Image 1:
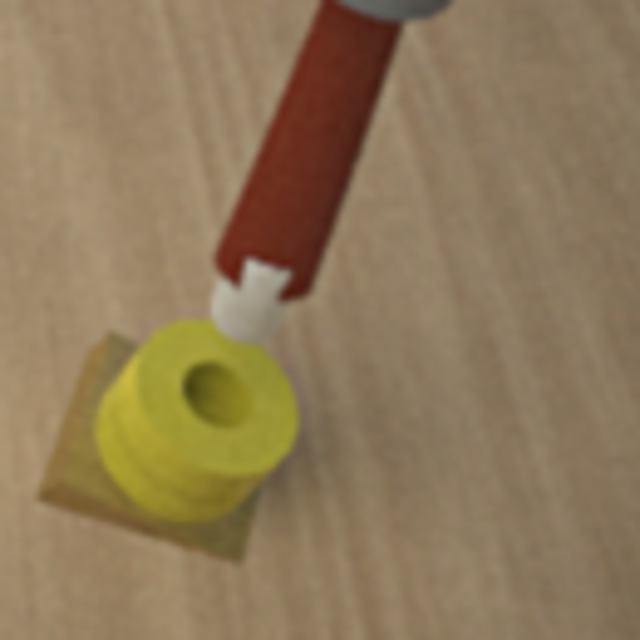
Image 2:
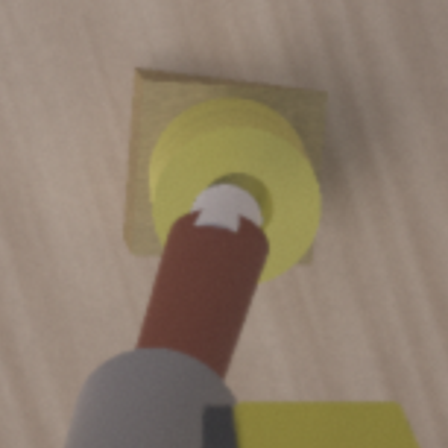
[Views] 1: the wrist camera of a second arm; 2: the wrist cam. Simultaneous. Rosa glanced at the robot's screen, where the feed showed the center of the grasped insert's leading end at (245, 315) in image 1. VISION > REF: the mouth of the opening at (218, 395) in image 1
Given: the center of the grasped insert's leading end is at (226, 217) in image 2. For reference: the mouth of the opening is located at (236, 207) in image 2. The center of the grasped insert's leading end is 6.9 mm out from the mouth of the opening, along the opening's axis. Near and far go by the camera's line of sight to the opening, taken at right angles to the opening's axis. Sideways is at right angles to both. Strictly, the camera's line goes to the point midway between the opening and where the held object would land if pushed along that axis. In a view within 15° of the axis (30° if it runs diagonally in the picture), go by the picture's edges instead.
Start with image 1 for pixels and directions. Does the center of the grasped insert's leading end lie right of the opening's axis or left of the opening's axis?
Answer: Left
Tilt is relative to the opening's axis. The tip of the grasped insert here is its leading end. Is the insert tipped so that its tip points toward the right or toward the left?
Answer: Its tip points toward the right.
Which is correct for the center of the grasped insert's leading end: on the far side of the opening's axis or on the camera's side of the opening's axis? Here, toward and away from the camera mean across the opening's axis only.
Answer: Far side
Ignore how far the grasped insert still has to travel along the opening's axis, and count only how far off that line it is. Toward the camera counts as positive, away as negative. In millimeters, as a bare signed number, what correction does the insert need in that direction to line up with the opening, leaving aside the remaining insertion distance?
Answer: 1.3
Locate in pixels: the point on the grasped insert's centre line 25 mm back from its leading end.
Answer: (347, 54)
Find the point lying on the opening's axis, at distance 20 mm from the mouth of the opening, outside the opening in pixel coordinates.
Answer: (349, 234)
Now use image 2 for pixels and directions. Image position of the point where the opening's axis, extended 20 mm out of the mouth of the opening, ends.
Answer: (264, 321)
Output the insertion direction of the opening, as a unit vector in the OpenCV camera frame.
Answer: [0.00, -0.17, 0.99]
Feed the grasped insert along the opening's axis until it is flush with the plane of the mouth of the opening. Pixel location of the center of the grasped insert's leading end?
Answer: (218, 183)
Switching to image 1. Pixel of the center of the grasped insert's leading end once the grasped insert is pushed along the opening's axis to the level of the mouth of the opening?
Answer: (204, 367)
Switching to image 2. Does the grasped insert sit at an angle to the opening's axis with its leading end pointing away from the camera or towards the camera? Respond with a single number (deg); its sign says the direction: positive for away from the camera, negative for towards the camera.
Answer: 3
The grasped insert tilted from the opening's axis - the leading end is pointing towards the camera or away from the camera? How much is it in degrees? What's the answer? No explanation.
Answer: Away, 3°
